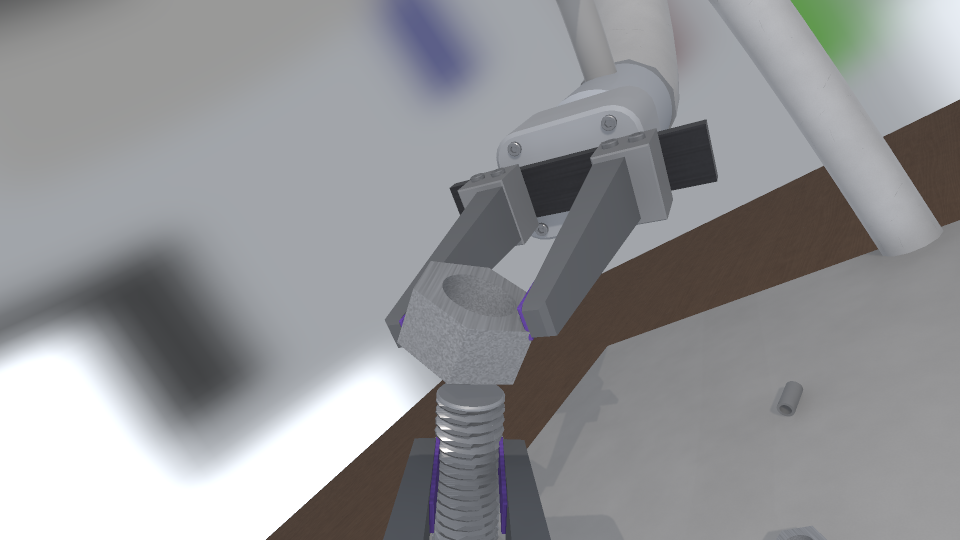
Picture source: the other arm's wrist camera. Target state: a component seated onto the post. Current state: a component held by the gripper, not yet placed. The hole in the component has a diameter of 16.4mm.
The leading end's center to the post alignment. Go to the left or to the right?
Right

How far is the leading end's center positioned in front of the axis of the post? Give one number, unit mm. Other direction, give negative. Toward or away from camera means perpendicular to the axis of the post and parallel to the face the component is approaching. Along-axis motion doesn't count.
-0.3

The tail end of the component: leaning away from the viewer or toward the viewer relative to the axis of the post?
Toward

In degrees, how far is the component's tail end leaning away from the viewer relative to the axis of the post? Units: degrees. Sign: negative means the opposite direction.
-13

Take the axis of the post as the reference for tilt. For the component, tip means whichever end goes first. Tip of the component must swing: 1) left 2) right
2

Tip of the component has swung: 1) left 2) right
1

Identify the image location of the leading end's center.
(461, 346)

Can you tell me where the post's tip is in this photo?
(470, 391)

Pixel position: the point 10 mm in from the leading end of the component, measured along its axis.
(474, 308)

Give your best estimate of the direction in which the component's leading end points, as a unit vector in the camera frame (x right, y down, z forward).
[-0.31, 0.86, 0.40]

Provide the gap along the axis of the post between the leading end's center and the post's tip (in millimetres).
10.6

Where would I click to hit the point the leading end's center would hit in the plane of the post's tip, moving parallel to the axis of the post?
(459, 391)
